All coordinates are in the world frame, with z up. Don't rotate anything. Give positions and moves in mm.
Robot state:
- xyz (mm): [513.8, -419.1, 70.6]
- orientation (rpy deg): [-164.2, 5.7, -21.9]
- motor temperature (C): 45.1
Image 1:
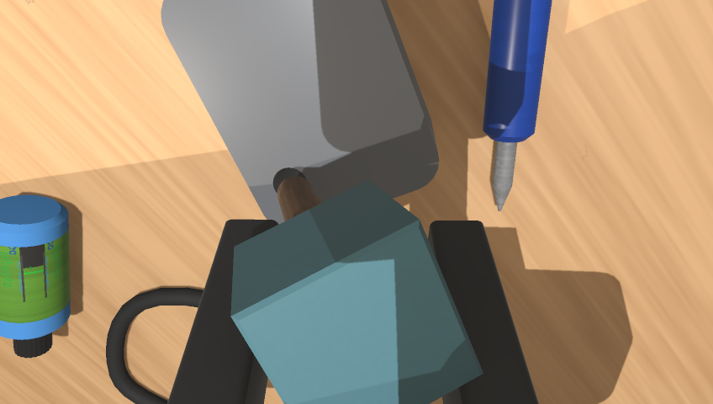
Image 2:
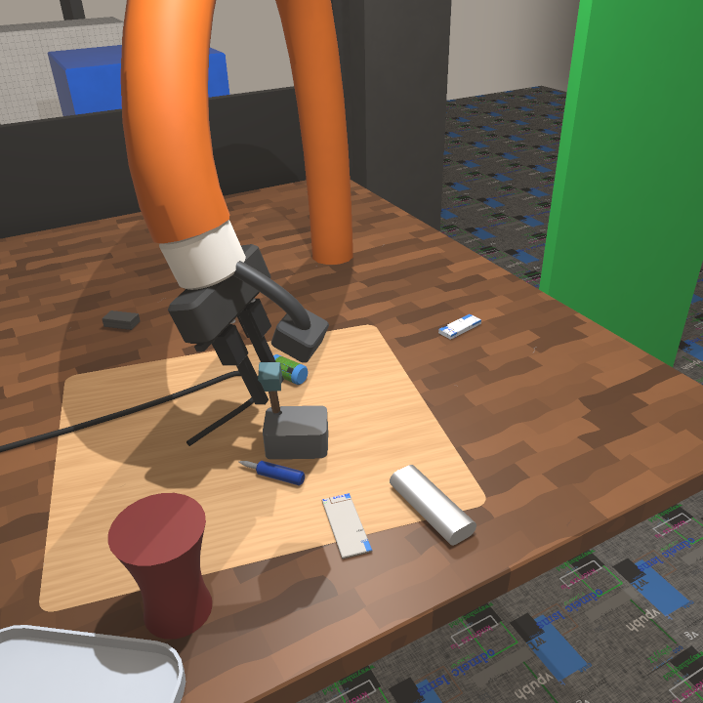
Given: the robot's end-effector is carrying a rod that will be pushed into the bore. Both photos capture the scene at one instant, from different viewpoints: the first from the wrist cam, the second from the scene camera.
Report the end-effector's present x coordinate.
513.8
